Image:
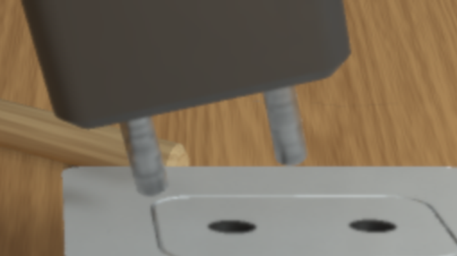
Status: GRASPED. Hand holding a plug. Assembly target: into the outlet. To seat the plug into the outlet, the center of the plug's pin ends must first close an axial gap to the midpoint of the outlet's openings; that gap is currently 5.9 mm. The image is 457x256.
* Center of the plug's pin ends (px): (223, 174)
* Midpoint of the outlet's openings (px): (303, 226)
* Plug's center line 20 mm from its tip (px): (193, 39)
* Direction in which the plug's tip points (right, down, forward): [0.12, 0.73, 0.67]
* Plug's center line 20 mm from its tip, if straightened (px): (223, 22)
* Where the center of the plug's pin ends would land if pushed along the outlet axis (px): (222, 217)
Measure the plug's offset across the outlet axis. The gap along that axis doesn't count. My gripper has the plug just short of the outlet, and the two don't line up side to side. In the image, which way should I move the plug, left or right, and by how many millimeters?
Right, 10.8 mm
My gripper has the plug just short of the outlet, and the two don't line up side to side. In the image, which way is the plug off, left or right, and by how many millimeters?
Left, 10.8 mm
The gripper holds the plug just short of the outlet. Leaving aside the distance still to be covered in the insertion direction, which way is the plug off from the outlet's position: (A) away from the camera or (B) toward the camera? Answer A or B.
A
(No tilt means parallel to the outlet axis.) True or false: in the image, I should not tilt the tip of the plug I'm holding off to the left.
False
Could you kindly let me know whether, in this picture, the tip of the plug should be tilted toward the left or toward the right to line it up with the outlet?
The tip should be tilted toward the left.
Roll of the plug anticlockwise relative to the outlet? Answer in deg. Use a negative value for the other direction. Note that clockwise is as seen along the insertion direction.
1
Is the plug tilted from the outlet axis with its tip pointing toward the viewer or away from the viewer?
Away
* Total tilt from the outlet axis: 21°
